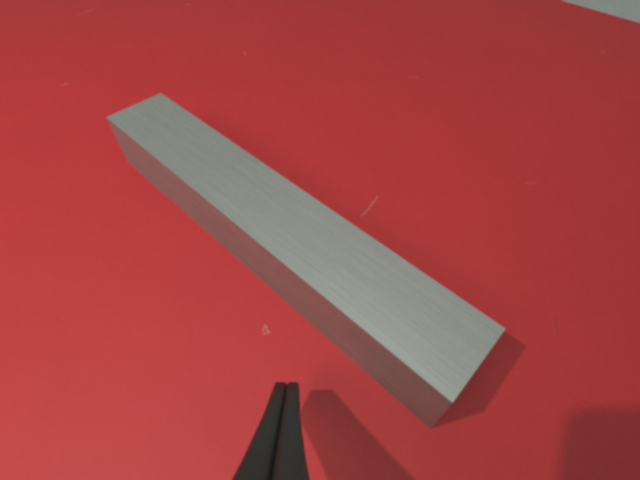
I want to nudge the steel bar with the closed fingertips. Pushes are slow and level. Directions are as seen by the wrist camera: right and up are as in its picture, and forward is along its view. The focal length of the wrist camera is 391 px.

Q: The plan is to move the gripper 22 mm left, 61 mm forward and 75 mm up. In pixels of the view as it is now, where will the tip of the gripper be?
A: [250, 184]

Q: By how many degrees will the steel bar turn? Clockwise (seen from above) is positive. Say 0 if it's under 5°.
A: 0

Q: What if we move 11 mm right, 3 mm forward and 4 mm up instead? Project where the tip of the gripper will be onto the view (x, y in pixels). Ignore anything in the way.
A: [320, 381]

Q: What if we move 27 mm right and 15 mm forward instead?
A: [366, 379]
